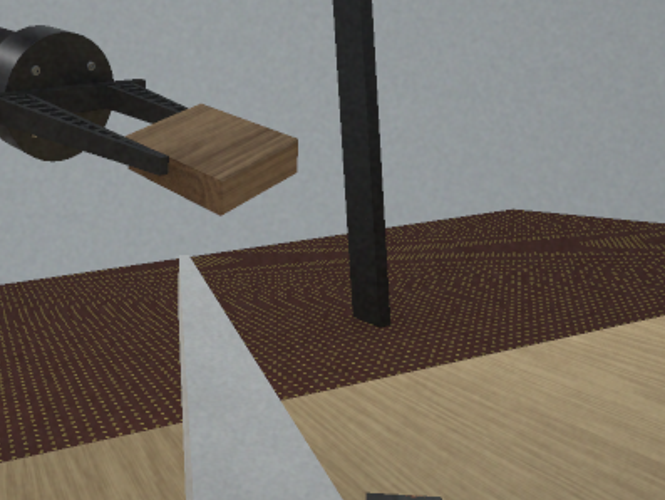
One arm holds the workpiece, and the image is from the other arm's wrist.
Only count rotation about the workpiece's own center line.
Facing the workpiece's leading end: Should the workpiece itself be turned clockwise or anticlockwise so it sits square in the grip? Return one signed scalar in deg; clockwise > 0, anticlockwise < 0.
+13
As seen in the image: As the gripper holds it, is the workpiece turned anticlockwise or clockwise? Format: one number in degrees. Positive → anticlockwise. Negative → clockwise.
+13
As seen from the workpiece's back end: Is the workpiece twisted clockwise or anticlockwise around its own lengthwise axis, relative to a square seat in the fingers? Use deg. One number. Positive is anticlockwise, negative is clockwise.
-13
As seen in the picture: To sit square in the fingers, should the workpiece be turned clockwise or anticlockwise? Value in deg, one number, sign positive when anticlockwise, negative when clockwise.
-13
